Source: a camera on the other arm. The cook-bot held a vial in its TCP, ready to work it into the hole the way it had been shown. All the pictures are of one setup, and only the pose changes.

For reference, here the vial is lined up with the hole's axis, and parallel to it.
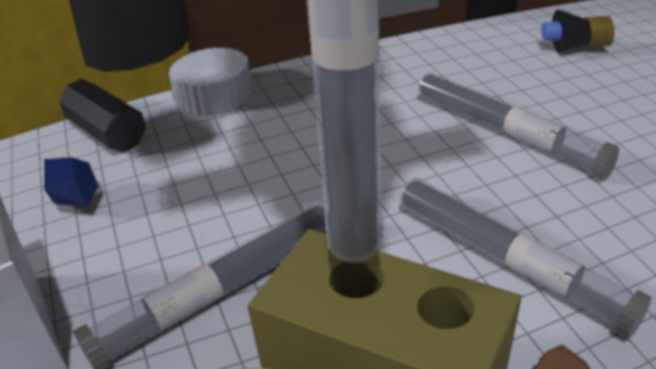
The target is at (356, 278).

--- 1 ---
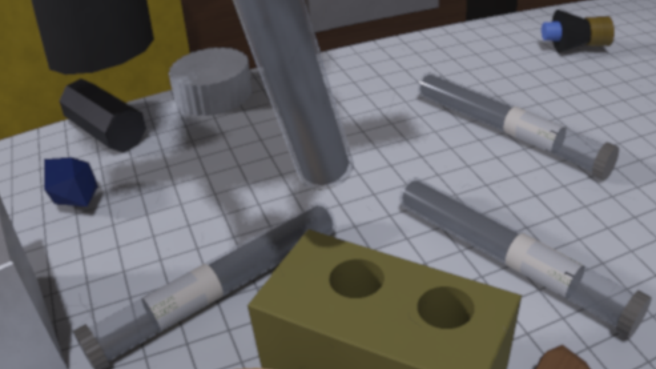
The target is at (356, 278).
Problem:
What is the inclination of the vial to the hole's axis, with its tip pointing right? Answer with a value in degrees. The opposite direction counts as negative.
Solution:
11
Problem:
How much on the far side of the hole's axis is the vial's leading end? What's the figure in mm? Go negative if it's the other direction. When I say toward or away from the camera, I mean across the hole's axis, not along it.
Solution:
6
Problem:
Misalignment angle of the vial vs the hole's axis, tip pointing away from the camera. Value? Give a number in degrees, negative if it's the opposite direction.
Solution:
2
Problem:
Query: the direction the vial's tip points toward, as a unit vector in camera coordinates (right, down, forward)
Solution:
[0.22, 0.70, 0.68]

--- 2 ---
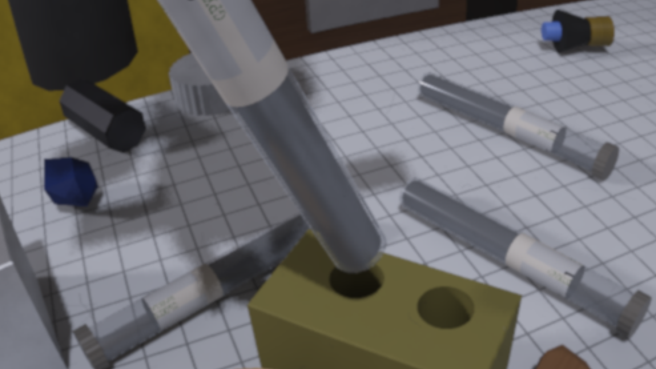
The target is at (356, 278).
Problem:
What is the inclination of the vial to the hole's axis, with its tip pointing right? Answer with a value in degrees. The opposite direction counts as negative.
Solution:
20
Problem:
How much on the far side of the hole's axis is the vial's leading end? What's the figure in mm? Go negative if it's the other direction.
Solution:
-8
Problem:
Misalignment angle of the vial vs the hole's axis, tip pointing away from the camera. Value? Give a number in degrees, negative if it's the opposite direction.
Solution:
6
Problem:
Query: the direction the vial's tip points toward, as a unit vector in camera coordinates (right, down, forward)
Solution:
[0.36, 0.62, 0.69]

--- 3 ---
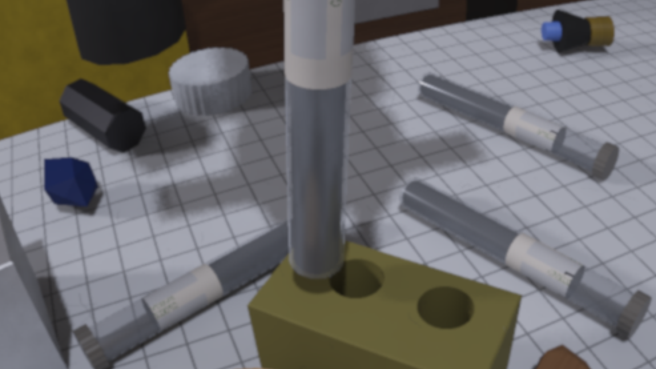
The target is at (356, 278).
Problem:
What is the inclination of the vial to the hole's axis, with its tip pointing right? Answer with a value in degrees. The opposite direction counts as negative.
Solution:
-4
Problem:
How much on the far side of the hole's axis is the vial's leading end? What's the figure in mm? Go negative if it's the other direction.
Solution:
-2
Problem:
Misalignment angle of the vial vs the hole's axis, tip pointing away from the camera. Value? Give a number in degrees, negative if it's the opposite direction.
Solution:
0
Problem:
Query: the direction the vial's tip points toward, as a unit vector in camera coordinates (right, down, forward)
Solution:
[-0.05, 0.76, 0.64]

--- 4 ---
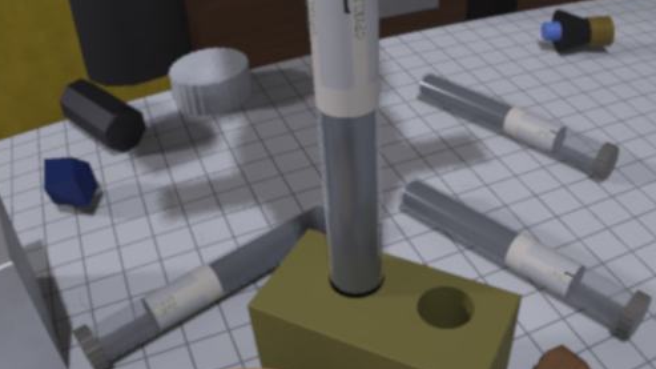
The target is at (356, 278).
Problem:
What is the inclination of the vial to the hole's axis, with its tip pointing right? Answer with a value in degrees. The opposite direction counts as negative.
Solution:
0
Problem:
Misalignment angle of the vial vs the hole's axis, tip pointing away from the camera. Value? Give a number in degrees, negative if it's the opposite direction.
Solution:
0
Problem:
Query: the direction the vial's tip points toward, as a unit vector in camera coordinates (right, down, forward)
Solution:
[0.03, 0.76, 0.65]

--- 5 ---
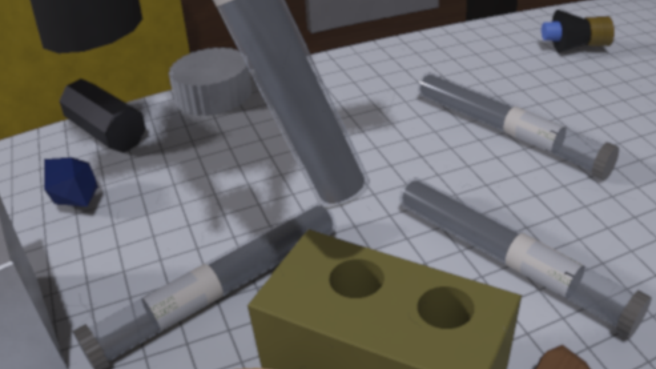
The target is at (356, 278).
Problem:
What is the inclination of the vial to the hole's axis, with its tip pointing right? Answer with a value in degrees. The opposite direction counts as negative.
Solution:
21
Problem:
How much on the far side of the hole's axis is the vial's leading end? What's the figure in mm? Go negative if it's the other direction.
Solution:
2
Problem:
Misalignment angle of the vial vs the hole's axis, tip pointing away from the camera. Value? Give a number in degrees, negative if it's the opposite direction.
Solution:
-14
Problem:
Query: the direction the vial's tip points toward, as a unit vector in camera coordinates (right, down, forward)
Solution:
[0.40, 0.81, 0.43]

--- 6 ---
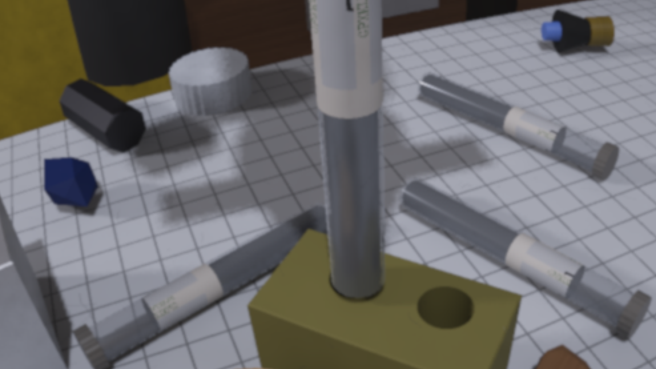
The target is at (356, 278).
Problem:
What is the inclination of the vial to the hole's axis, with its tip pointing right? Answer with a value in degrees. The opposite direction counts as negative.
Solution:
0
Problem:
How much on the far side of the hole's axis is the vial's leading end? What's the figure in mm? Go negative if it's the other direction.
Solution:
-3
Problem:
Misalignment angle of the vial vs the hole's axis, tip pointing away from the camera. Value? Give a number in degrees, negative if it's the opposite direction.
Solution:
0
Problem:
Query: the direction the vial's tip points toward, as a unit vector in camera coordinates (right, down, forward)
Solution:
[0.02, 0.76, 0.65]

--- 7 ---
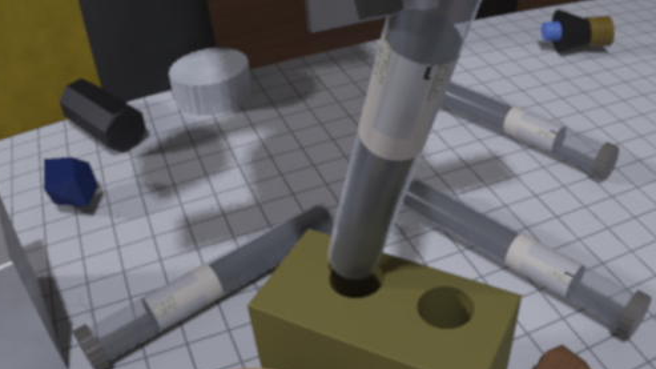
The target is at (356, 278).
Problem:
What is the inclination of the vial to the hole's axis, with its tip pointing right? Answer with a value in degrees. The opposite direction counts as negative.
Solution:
-10
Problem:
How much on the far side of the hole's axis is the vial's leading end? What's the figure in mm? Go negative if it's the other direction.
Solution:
3
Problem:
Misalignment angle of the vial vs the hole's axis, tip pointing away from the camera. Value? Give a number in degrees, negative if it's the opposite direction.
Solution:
19
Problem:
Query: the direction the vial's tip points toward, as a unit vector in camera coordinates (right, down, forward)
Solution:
[-0.17, 0.51, 0.84]
